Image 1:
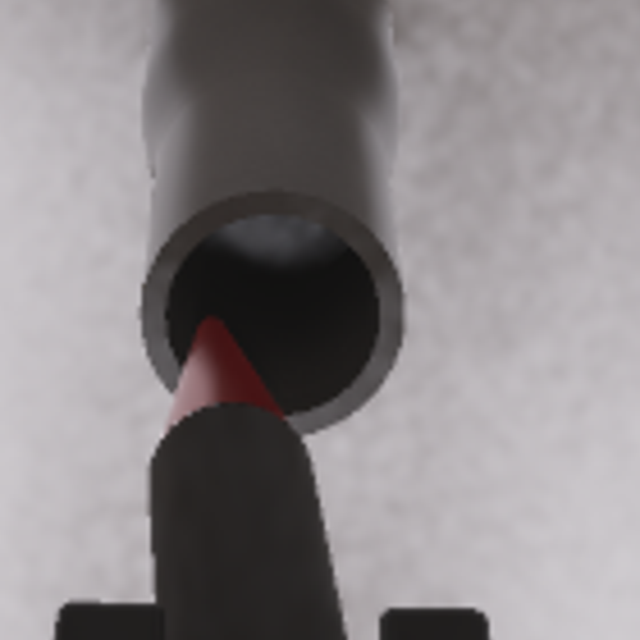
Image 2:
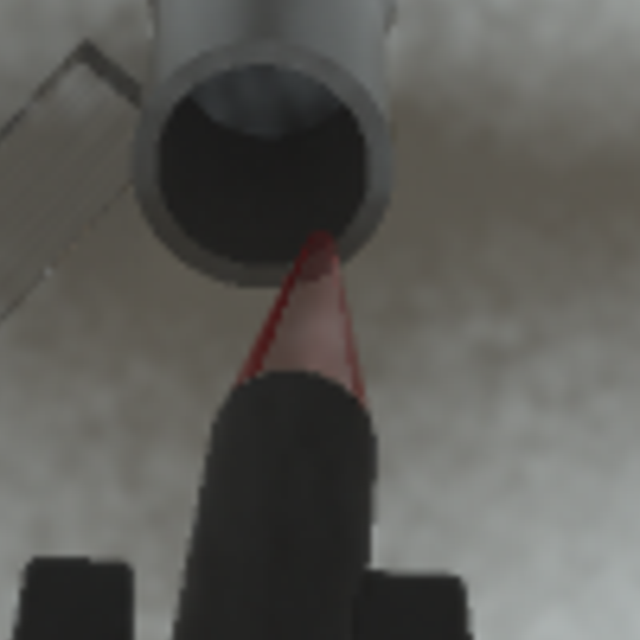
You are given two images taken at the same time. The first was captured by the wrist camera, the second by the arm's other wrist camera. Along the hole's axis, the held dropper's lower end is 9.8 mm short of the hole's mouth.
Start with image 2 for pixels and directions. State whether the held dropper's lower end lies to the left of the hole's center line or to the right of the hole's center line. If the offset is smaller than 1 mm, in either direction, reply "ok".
Right
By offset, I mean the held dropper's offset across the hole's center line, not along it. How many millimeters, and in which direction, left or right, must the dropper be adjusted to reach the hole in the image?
5.3 mm, left
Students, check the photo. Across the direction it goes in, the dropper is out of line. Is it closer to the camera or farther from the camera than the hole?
Farther
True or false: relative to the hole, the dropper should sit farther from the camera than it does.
False
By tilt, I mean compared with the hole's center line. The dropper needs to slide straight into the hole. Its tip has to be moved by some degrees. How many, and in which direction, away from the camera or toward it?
3 degrees, away from the camera.
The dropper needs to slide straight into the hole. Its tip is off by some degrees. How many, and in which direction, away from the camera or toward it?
3 degrees, toward the camera.
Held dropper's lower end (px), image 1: (211, 331)
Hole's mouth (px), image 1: (272, 318)
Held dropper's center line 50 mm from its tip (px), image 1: (243, 577)
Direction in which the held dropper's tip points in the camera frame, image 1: [-0.07, -0.49, 0.87]
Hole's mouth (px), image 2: (262, 166)
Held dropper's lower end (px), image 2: (320, 242)
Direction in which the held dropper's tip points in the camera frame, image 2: [0.13, -0.25, 0.96]
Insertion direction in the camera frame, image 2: [0.07, -0.20, 0.98]
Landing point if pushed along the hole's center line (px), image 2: (320, 198)
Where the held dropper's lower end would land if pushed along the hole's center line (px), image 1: (213, 287)
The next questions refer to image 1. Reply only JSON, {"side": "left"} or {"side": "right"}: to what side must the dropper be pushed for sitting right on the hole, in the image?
{"side": "right"}
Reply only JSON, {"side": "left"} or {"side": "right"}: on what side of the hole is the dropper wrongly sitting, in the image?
{"side": "left"}
